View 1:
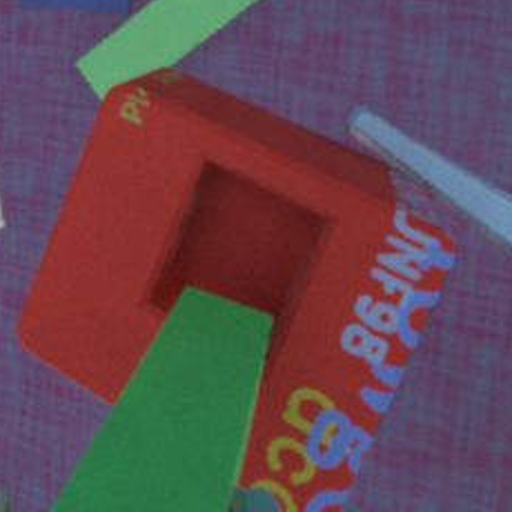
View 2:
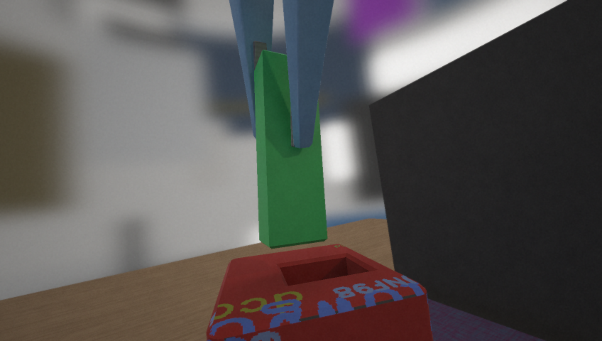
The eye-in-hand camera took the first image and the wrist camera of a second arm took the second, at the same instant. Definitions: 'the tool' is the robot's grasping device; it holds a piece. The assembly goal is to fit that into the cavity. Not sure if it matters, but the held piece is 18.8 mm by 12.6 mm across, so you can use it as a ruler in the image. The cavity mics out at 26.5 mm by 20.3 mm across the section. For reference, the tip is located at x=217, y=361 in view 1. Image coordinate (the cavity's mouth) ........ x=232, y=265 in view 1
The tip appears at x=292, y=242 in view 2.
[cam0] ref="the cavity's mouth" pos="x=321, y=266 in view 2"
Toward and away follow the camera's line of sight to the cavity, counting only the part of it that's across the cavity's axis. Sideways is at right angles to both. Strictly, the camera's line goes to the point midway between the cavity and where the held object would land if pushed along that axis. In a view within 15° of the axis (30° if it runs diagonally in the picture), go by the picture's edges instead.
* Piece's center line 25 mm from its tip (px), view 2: x=288, y=165
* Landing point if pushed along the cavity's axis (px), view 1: x=228, y=330
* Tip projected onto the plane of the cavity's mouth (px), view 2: x=295, y=274
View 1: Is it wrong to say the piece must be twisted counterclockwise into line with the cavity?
Yes
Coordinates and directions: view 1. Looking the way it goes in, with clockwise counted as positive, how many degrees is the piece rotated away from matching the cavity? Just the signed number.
-10
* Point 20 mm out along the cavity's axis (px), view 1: x=209, y=318
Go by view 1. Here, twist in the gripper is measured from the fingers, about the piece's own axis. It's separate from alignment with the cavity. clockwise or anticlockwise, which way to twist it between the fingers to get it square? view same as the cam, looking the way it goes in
anticlockwise
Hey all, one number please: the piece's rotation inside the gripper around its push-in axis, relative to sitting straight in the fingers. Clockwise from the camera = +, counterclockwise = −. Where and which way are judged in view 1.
14°
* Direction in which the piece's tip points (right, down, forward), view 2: [0.05, 0.99, -0.12]
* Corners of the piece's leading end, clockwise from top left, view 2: x=262, y=242, x=309, y=236, x=324, y=241, x=271, y=248
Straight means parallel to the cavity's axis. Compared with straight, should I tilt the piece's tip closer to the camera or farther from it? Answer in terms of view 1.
Closer to the camera.
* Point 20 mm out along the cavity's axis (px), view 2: x=316, y=207
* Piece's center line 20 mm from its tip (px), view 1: x=188, y=435
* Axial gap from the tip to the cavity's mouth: 10.0 mm
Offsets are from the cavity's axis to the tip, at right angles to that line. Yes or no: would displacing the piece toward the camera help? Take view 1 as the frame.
Yes
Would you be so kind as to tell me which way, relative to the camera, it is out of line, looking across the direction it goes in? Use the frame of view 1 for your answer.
Away from the camera
